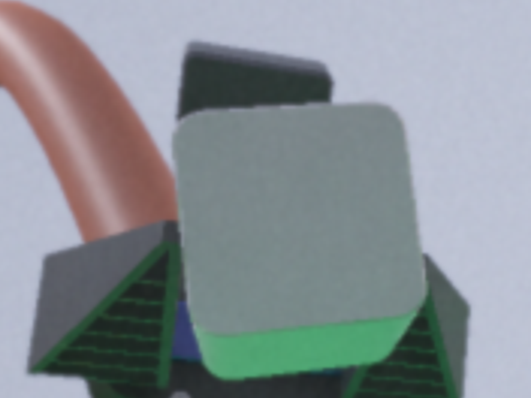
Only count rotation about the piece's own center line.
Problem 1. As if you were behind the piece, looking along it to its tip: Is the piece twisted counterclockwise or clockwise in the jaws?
Clockwise

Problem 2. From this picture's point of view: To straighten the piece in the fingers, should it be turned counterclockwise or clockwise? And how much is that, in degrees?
12.3° clockwise

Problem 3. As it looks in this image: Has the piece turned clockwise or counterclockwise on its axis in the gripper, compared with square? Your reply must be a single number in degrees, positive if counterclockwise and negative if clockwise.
12.3
